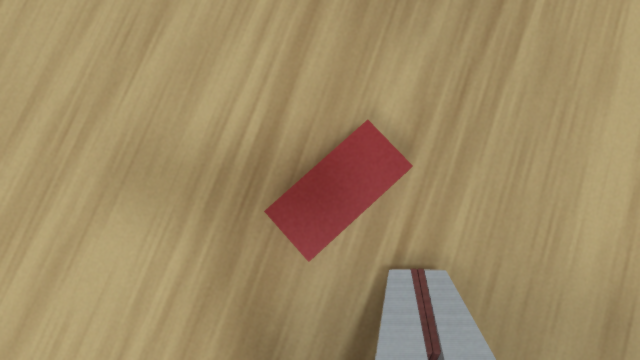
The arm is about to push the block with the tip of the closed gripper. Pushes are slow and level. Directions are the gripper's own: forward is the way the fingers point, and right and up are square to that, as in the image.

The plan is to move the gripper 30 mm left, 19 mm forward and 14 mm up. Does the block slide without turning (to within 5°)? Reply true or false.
false

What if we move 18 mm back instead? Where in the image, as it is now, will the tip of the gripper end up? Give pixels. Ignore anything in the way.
[425, 325]
